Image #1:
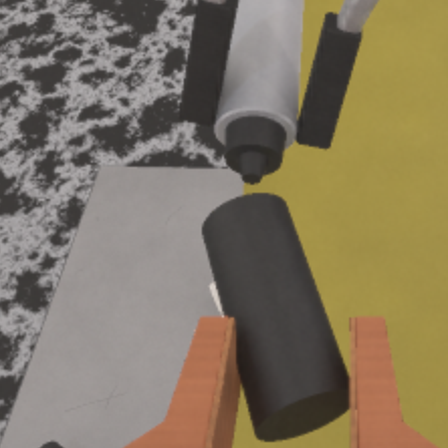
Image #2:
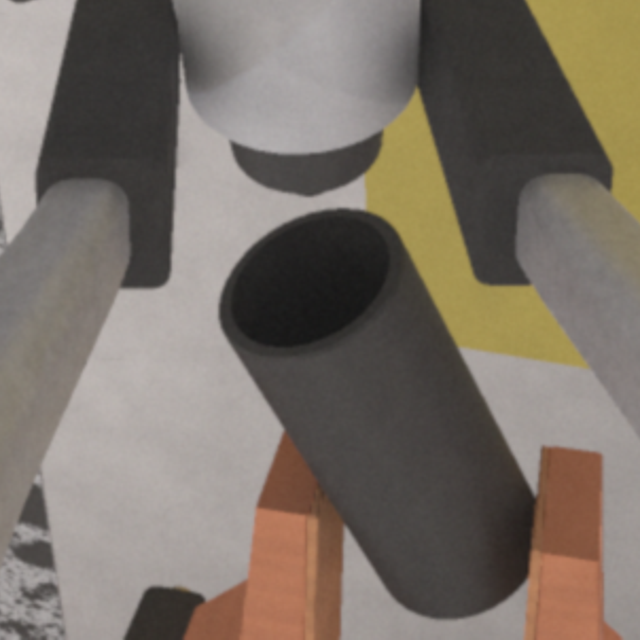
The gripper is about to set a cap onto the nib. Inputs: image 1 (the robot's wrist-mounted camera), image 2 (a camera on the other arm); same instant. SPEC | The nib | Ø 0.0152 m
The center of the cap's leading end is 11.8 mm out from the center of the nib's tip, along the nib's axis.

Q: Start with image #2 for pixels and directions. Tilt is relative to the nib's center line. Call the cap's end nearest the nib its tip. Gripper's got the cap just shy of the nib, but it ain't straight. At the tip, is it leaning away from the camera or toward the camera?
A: Away
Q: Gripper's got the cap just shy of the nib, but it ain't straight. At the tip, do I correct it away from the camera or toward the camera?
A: Toward
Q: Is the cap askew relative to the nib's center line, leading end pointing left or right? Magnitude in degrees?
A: Left, 19°
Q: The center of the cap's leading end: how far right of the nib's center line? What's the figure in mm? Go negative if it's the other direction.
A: -0.8
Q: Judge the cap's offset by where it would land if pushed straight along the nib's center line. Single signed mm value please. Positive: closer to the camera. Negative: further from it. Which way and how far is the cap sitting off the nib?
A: 2.1
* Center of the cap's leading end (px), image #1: [245, 219]
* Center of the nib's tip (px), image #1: [251, 179]
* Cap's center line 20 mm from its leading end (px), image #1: [270, 300]
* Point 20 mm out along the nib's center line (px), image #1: [244, 258]
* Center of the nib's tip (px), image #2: [309, 178]
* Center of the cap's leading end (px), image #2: [308, 279]
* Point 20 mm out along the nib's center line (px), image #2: [319, 316]
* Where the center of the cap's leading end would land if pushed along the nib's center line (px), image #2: [302, 196]
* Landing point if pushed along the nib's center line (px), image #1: [249, 174]
